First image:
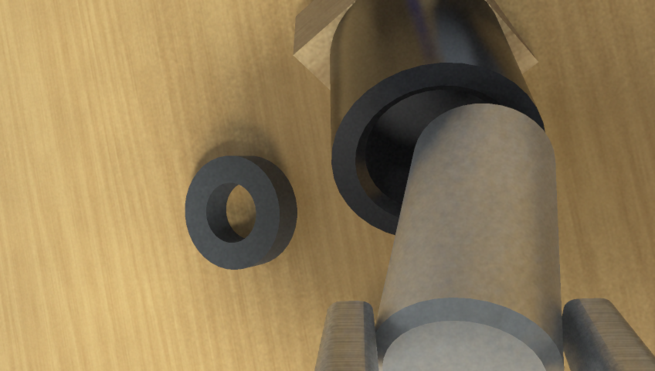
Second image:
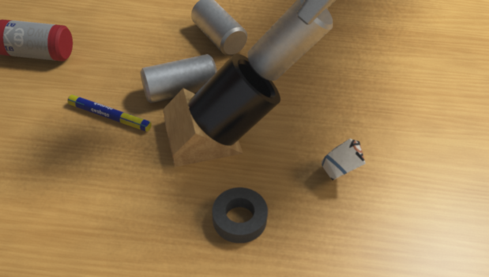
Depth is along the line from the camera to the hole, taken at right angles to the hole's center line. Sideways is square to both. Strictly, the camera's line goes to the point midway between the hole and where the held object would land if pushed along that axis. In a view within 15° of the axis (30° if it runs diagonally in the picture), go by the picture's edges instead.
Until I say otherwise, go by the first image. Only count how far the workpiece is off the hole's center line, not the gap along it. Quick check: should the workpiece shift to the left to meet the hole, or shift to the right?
It should shift to the left.
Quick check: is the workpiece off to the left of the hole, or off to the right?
It's off to the right.
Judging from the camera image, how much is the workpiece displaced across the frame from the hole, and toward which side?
8.2 mm toward the right
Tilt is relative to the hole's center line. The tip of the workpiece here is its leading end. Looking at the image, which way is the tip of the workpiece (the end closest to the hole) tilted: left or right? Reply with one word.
right
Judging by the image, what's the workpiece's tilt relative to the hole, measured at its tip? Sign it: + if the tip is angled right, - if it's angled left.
12°
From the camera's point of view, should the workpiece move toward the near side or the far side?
Toward the far side.
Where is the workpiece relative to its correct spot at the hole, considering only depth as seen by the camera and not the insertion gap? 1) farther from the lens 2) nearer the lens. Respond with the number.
2
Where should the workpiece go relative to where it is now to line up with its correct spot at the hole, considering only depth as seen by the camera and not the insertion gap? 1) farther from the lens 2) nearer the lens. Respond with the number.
1
